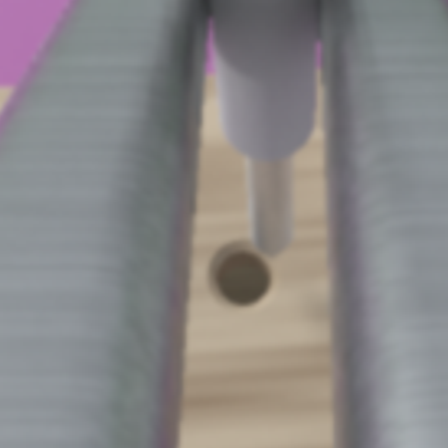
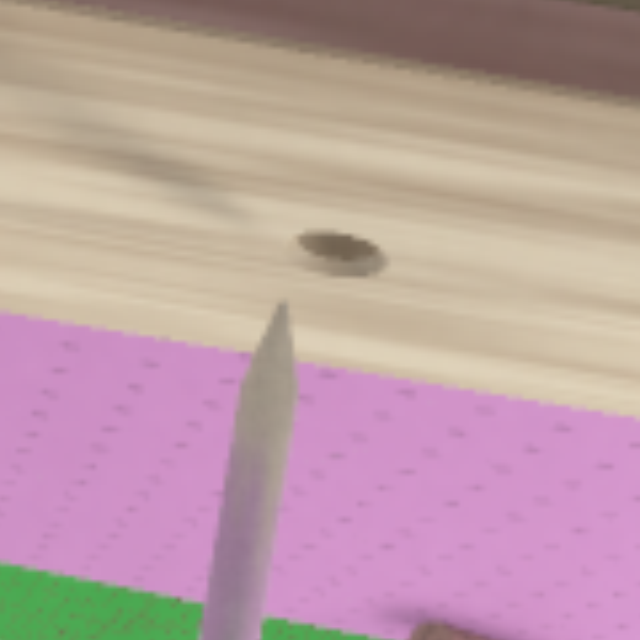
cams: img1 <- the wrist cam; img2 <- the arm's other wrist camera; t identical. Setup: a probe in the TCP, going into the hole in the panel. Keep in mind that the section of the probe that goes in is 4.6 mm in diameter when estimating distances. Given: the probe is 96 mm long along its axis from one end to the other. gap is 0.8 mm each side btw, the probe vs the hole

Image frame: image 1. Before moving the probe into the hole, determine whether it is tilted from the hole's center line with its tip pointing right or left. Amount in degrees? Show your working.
Tip at (272, 255)
50 mm back along its center line: (265, 53)
If it were straight, that would be at (265, 53)
The difference has a component of 0.0 px right
At about 11.61 px/mm, that's 0.0 / 11.61 = 0.0 mm
Its back end leans asin(0.0 / 50) = 0° that way
Final answer: 0°
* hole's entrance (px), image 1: (243, 275)
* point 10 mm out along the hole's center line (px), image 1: (241, 243)
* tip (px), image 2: (283, 301)
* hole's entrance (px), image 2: (334, 255)
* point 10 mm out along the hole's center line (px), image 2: (314, 383)
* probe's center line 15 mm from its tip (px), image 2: (252, 493)
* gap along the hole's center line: 4.0 mm
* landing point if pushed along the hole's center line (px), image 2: (291, 251)
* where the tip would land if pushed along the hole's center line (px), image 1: (272, 267)

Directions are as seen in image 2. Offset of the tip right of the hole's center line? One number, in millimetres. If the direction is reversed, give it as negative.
-3.3

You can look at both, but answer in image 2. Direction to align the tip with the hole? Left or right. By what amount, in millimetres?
3.3 mm right
